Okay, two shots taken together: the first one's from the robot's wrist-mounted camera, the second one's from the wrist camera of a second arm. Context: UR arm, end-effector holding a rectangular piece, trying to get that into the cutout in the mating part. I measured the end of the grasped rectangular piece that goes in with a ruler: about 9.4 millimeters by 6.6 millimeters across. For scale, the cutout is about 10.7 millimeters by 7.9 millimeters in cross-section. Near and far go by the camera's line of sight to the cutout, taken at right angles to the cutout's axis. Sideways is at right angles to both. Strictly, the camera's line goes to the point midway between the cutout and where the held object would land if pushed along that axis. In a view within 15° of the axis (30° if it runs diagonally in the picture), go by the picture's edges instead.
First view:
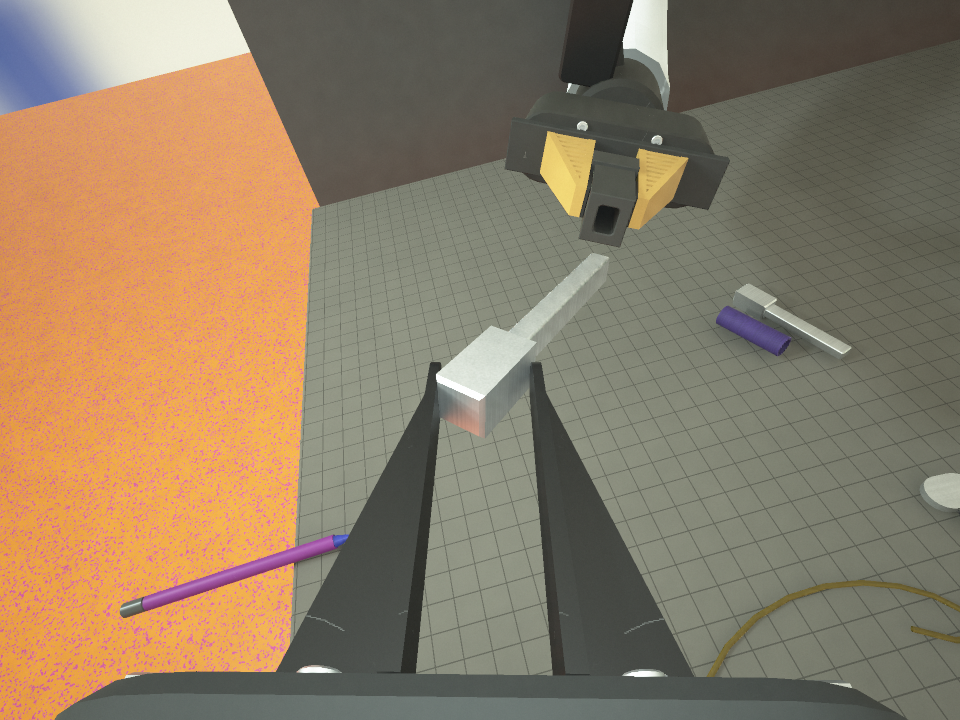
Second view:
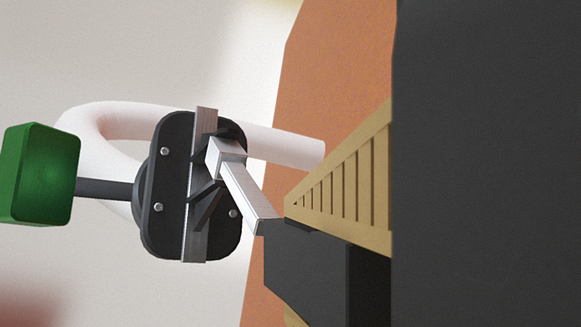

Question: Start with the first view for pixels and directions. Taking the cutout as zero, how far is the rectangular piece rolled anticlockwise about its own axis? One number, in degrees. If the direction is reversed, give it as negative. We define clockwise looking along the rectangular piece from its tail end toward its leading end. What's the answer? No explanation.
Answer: 7
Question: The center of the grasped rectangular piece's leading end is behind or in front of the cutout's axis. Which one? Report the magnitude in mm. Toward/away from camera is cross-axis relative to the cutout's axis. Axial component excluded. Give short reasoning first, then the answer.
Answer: The first view: leading end at (599, 267), cutout at (605, 220)
The second view: leading end at (268, 229), cutout at (298, 248)
Let g be the gap along the axis, d the offset away from the first view's camera, and s the offset to the right in the first view
s ≈ -1.0 mm
In the first view it looks 14.8 mm out along the axis: 0.4 g + 0.92 d + 0.01 s = 14.8
In the second view it looks 11.4 mm out along the axis: 0.43 g - 0.87 d - 0.24 s = 11.4
Solving: g = 31.1 mm, d = 2.6 mm
Answer: behind, 2.6 mm
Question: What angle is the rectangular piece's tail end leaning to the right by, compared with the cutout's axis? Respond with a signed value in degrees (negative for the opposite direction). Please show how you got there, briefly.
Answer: Leading end at (599, 267)
50 mm back along its center line: (525, 341)
If it were straight, that would be at (590, 361)
The difference has a component of 66.7 px to the left
At about 3.87 px/mm, that's 66.7 / 3.87 = 17.2 mm
Its tail end leans asin(17.2 / 50) = 20° that way, so its leading end points to the right
Answer: -20
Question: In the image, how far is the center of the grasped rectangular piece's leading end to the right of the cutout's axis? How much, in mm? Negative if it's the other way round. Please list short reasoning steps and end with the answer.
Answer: Leading end at (599, 267), cutout at (605, 220)
Gap along the axis ≈ 31.0 mm
Pushed straight in, it lands at (602, 227)
Its miss has a component of 2.6 px to the left
Scale that way ≈ 2.72 px/mm
Offset = 2.6 / 2.72 = 1.0 mm
Answer: -1.0
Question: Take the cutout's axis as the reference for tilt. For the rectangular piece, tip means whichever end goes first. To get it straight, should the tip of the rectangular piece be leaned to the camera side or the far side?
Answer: Lean it 3° to the camera side.
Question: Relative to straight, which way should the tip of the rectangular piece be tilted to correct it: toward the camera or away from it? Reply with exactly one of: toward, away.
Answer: toward
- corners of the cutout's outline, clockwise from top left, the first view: (599, 205), (620, 209), (612, 235), (591, 231)
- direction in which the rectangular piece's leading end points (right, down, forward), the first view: [0.55, -0.52, 0.65]
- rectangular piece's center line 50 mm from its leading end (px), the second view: (234, 172)
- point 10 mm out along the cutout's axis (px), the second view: (284, 241)
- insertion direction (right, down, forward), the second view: [0.38, 0.00, -0.93]
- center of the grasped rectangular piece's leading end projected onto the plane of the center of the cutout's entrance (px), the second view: (308, 246)
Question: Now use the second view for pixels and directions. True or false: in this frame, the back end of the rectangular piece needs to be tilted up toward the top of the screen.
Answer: False
